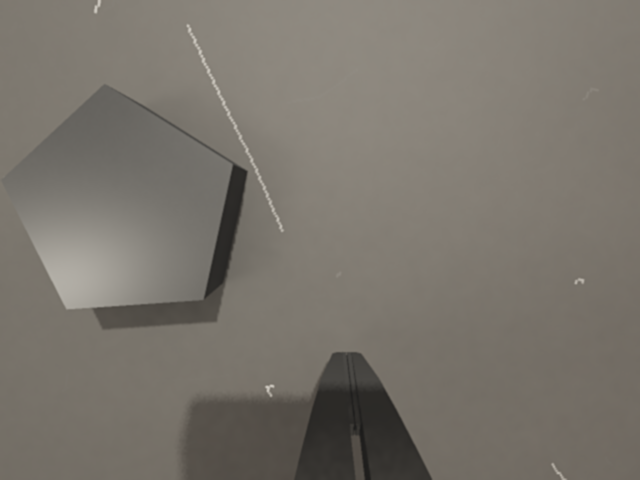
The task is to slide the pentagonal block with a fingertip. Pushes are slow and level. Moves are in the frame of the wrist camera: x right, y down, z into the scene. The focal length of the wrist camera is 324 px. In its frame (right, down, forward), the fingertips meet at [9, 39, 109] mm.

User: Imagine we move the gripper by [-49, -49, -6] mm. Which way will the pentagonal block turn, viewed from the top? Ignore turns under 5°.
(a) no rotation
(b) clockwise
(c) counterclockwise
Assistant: c
